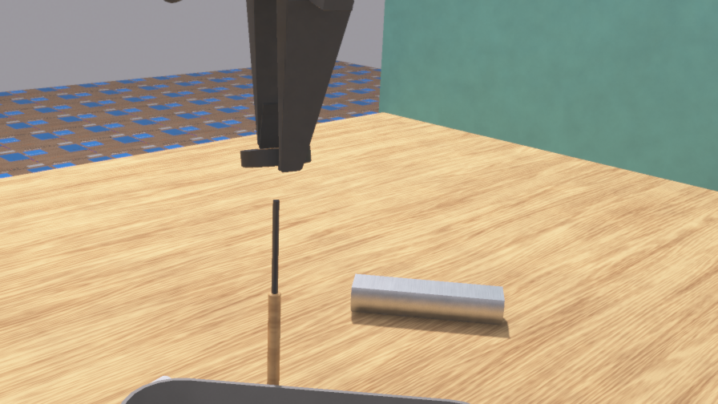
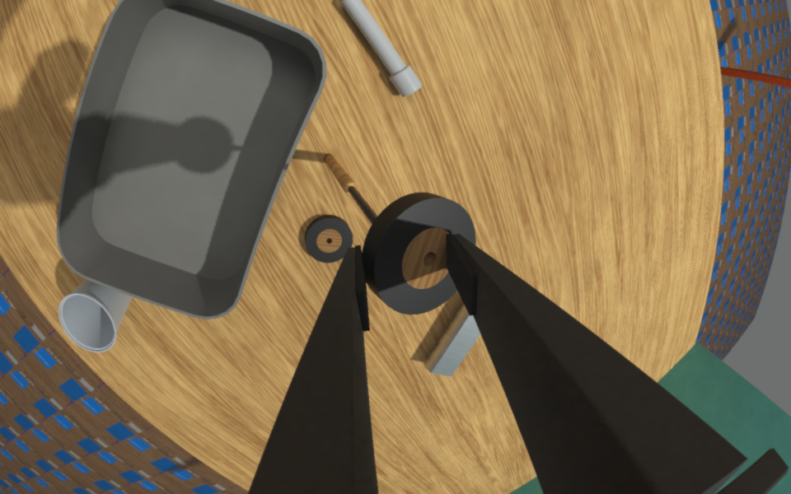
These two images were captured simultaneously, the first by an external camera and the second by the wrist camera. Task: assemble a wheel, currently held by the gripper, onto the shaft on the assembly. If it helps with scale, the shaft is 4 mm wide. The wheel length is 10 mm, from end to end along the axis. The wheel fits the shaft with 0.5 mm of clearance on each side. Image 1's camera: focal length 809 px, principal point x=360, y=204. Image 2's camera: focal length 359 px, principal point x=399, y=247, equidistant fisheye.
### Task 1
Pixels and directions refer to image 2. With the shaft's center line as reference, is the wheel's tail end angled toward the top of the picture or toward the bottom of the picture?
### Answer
up
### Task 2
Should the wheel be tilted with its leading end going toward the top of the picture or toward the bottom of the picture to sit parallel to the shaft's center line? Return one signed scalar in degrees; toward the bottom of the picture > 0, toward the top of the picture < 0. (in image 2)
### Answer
-2
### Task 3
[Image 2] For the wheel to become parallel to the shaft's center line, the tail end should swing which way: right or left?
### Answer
left
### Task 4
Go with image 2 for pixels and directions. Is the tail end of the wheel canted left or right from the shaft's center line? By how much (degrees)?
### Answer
right, 14°
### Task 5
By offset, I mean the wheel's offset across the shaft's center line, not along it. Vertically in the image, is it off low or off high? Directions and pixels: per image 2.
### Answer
Low
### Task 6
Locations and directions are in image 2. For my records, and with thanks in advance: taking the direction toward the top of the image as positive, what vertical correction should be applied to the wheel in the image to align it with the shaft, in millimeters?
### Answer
+2 mm
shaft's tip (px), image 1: x=276, y=200
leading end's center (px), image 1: x=276, y=164
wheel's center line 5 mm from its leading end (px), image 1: x=275, y=156
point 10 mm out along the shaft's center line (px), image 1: x=276, y=183
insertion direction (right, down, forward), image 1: [-0.05, 0.95, 0.31]
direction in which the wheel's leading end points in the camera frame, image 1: [0.07, 0.99, 0.11]
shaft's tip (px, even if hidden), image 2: x=379, y=226
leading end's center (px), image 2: x=413, y=249
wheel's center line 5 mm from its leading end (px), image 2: x=421, y=254
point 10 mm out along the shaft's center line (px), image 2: x=386, y=235
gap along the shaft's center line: 20 mm
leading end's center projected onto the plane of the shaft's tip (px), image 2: x=396, y=229
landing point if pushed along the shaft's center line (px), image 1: x=276, y=196
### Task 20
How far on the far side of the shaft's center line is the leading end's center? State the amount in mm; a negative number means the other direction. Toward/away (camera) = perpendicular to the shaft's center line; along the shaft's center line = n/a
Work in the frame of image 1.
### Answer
7
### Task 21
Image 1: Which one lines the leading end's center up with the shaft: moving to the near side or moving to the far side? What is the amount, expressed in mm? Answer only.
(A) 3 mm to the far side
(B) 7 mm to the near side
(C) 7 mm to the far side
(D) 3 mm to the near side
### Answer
B
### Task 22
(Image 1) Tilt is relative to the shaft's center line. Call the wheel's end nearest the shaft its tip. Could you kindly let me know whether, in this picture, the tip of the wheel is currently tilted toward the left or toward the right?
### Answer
The tip is tilted toward the right.
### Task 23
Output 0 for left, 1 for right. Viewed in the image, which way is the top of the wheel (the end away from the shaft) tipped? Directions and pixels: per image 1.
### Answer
0
